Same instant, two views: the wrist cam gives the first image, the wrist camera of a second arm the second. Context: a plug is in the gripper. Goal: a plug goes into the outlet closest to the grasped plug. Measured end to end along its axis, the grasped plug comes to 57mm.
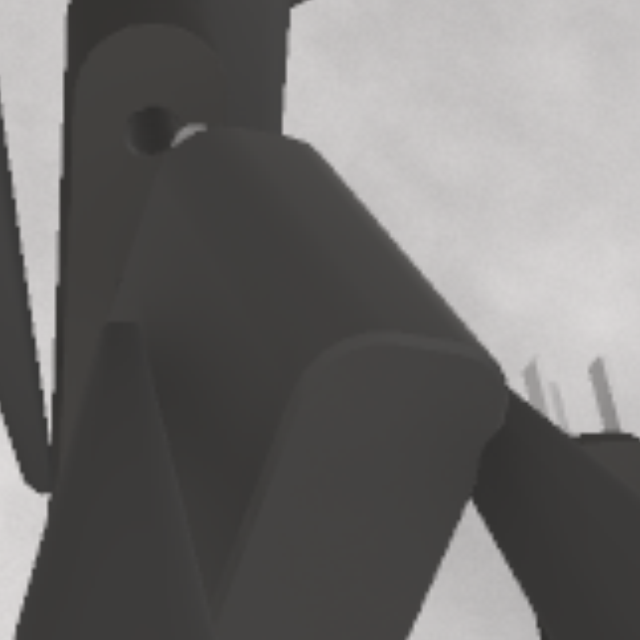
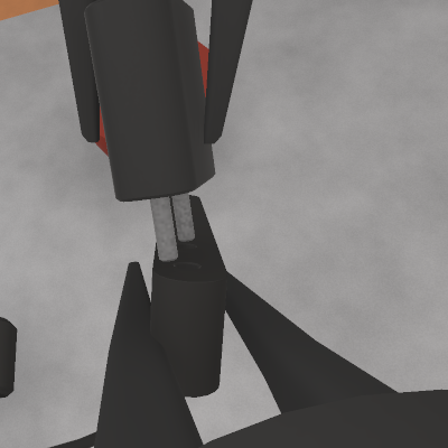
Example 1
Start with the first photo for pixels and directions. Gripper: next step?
Tilt the plug's back end 11 deg to the left and 3 deg nearer to the camera, pivoting on its tip. Roll it 14 deg anticlockwise, as seen from its back end. Shift the plug 1.8 mm to the left and 0.6 mm nearer to the camera. Then slide it straight in.
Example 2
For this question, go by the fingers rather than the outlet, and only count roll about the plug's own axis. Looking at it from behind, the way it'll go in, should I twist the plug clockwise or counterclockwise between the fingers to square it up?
counterclockwise
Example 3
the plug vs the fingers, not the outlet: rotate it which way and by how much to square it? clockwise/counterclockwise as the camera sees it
counterclockwise, 14°
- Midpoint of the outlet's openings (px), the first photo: [147, 212]
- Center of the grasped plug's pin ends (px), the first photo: [165, 219]
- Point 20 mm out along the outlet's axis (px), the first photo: [161, 298]
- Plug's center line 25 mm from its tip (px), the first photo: [234, 333]
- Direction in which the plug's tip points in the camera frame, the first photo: [-0.17, -0.43, 0.88]
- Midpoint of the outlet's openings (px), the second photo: [186, 254]
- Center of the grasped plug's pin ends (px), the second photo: [178, 249]
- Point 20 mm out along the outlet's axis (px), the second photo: [190, 173]
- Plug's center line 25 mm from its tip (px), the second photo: [163, 148]
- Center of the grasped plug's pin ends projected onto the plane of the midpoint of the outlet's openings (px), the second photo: [178, 254]
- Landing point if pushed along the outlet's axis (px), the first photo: [164, 214]
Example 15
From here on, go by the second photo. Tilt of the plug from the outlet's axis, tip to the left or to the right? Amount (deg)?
Right, 11 deg
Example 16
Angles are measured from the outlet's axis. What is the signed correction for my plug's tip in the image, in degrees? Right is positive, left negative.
-11°
